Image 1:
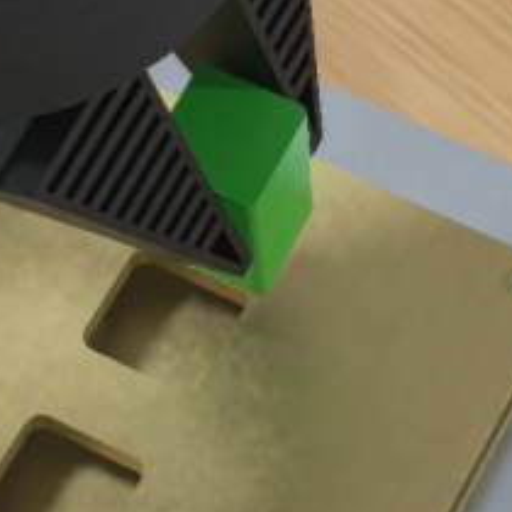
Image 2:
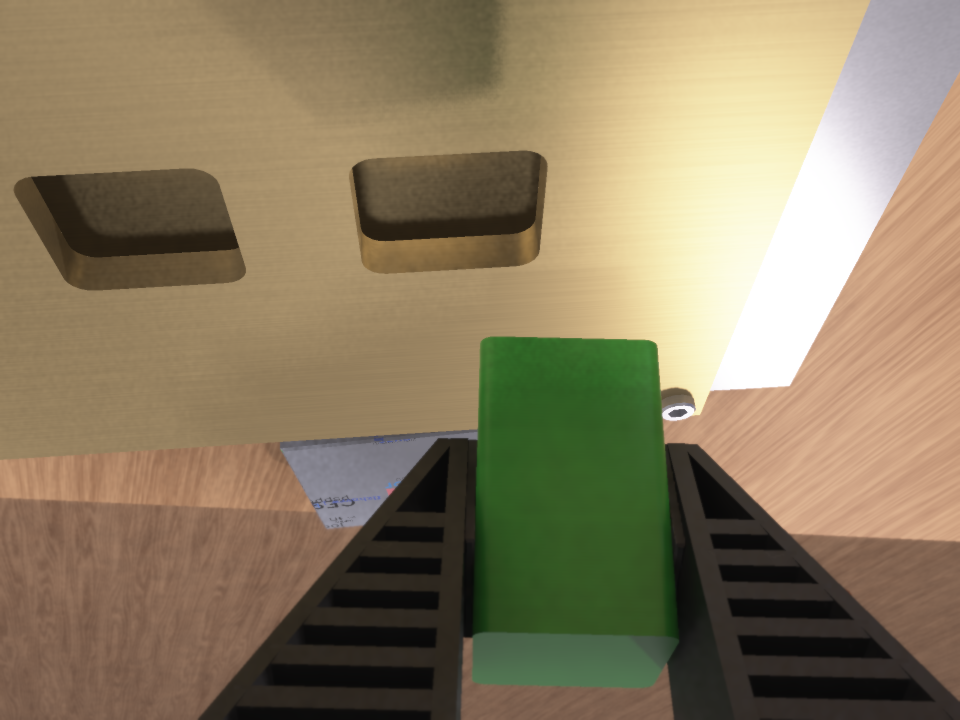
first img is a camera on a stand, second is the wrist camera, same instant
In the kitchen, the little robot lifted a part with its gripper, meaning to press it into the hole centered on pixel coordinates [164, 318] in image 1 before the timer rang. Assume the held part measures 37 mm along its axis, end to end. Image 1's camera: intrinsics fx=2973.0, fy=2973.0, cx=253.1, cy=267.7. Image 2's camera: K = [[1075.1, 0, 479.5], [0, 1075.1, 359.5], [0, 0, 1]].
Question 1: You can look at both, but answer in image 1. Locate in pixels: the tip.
(237, 226)
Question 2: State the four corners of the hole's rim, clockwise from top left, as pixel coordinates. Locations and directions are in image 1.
(139, 242), (253, 295), (191, 397), (75, 342)
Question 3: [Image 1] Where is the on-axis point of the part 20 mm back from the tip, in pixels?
(231, 178)
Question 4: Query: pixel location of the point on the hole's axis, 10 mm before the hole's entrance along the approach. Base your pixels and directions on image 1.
(163, 293)
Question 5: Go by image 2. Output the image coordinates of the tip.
(563, 382)
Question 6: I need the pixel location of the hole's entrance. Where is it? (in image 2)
(449, 216)
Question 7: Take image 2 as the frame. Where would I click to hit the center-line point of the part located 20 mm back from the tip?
(566, 524)
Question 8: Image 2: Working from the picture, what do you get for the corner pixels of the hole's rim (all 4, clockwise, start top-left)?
(346, 159), (549, 149), (538, 265), (363, 275)
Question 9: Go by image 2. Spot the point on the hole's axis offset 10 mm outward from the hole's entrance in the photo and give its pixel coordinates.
(454, 278)
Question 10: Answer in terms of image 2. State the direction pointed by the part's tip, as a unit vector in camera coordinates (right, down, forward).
[0.02, -0.86, 0.51]
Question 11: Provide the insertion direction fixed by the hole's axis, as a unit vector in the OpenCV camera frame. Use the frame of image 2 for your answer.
[-0.08, -0.87, 0.49]
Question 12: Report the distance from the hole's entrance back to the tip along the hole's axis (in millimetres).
21.6
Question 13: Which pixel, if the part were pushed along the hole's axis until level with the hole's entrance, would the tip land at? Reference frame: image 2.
(546, 249)
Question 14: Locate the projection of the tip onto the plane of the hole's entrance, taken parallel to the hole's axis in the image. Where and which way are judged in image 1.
(237, 283)
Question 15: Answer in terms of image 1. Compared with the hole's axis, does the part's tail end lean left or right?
Left
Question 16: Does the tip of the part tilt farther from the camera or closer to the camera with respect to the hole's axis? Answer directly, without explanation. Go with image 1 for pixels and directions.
Farther
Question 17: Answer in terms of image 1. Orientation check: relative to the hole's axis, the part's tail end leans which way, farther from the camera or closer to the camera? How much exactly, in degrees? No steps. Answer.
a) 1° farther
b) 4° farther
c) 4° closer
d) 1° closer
c
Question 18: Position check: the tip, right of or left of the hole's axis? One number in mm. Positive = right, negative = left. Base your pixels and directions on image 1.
+14.2
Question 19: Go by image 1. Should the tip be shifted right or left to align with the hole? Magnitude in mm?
14.2 mm left
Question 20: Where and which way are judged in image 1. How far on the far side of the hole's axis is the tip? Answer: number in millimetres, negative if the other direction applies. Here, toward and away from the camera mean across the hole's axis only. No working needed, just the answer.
+7.6
